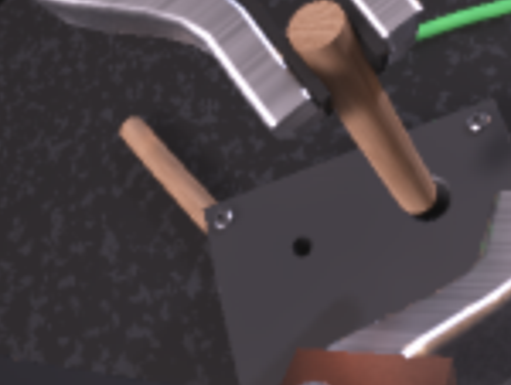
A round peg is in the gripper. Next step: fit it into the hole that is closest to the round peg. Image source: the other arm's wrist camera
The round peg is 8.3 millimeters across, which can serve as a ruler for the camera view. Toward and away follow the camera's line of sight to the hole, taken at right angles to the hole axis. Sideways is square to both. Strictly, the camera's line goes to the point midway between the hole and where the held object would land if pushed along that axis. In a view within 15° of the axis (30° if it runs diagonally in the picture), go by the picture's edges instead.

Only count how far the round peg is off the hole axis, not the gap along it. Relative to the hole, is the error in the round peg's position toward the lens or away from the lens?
Toward the lens
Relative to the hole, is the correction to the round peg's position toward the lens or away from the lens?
Away from the lens
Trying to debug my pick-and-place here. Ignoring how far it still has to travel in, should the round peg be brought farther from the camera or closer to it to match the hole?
Farther
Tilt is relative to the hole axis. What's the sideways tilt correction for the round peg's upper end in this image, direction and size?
Right, 3°
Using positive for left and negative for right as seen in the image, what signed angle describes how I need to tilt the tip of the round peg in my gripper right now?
3°
